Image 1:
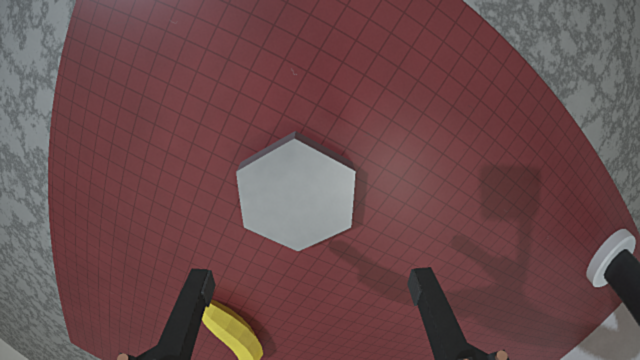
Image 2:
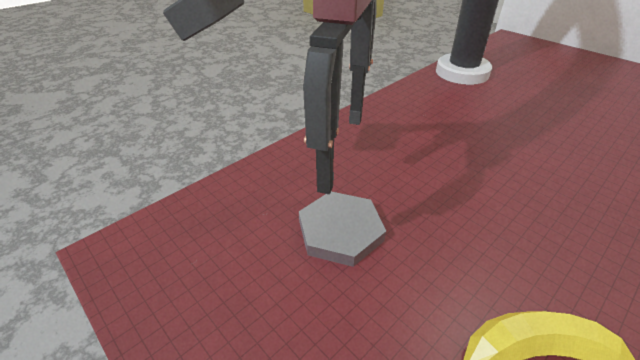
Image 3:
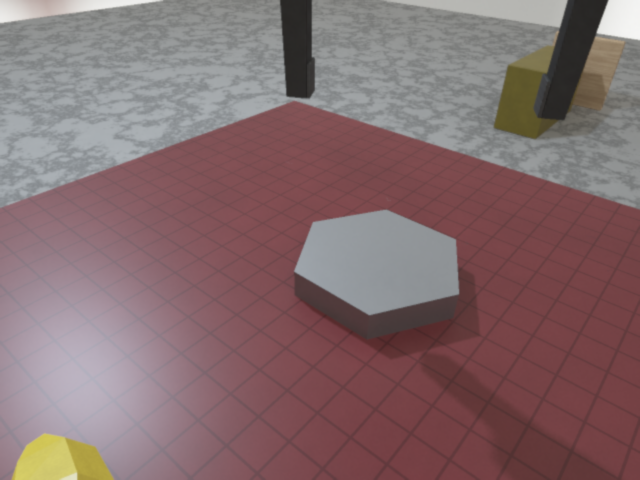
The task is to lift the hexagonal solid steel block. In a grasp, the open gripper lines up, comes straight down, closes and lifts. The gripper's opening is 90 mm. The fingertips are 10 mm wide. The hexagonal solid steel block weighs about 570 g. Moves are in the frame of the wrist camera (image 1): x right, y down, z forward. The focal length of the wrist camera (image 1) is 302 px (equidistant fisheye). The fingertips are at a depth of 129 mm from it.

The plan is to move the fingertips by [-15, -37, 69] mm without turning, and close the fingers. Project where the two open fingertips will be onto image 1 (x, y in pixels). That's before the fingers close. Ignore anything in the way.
[225, 191] and [359, 191]

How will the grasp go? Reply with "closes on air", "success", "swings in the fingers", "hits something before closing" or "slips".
success
